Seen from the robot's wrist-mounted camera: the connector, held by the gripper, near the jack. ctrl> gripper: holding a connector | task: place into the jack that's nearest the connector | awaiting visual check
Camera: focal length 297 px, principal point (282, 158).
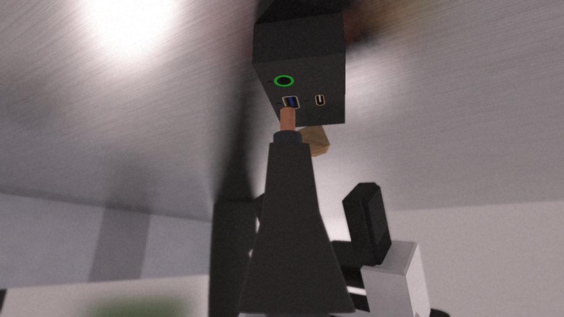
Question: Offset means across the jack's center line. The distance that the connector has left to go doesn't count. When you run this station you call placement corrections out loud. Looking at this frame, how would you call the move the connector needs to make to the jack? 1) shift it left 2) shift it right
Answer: 1

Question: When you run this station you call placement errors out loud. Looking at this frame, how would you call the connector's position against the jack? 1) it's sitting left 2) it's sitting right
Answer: 2

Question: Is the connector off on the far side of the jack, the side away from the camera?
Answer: No
